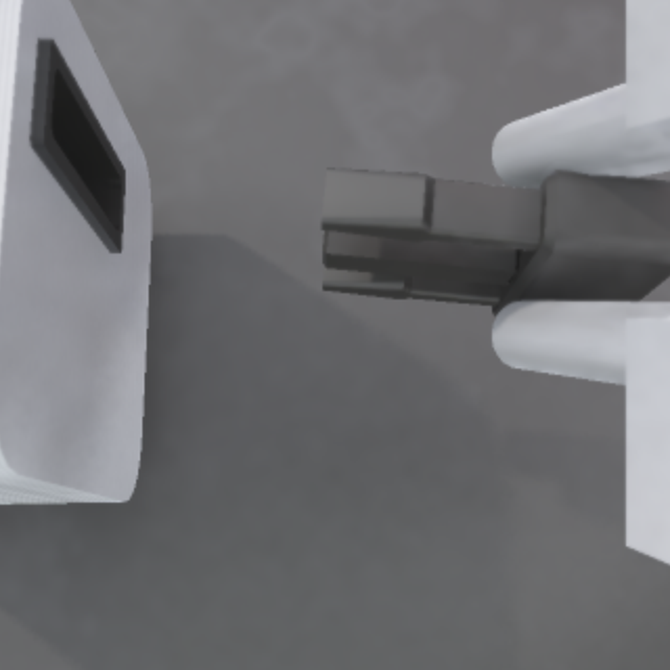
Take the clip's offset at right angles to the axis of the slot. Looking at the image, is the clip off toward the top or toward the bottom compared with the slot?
It's off toward the bottom of the image.
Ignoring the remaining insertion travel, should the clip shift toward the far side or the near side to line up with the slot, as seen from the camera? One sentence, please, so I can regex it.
It should shift toward the far side.
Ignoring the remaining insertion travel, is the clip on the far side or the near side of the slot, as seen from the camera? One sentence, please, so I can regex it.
It is on the near side.
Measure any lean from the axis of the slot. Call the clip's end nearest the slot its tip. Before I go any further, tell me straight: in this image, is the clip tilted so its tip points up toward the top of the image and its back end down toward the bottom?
Yes
